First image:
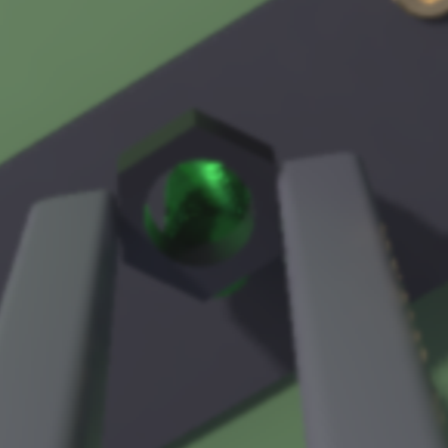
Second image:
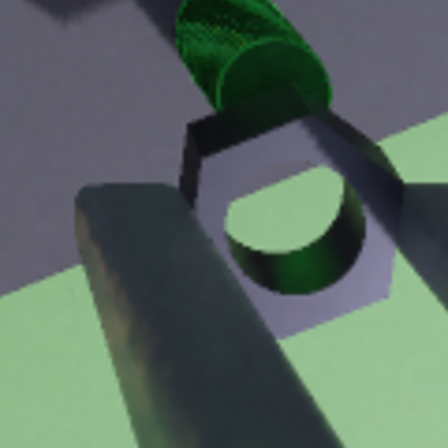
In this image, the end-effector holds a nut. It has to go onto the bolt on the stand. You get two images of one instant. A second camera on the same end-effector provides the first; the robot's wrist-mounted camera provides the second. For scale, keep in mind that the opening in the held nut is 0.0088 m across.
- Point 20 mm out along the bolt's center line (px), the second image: (346, 190)
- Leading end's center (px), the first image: (198, 193)
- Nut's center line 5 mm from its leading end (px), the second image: (290, 217)

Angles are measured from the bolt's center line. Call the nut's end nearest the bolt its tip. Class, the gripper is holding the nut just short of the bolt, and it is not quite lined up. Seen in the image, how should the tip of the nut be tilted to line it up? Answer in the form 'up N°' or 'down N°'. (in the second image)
down 4°

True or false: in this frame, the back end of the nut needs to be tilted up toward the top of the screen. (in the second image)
True

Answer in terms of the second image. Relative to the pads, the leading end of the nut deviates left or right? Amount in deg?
Right, 2°
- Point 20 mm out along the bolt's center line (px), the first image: (211, 348)
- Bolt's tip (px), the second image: (274, 95)
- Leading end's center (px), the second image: (275, 188)

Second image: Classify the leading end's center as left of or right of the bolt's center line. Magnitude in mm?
0.0 mm
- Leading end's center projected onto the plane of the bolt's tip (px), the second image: (274, 185)

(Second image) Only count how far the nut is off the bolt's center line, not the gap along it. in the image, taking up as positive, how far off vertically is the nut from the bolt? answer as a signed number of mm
-6.0 mm

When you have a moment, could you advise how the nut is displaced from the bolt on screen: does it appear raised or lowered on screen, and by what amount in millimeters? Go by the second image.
Lowered, 6.0 mm
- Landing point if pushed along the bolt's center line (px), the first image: (197, 190)
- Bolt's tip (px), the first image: (209, 257)
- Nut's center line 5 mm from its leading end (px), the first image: (199, 208)
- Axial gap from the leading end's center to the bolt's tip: 0.6 mm
